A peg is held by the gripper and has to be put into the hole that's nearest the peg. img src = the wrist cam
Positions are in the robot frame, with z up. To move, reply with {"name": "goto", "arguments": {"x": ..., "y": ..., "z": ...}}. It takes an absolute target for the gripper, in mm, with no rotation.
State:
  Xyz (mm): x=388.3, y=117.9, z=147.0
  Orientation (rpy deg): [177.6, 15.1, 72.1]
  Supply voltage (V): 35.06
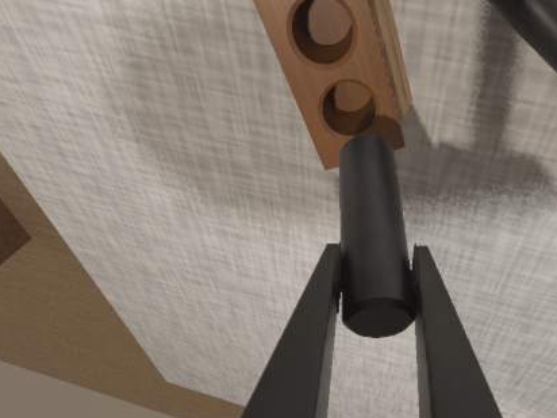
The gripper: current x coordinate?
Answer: 388.3 mm
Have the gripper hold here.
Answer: {"name": "goto", "arguments": {"x": 388.3, "y": 117.9, "z": 147.0}}
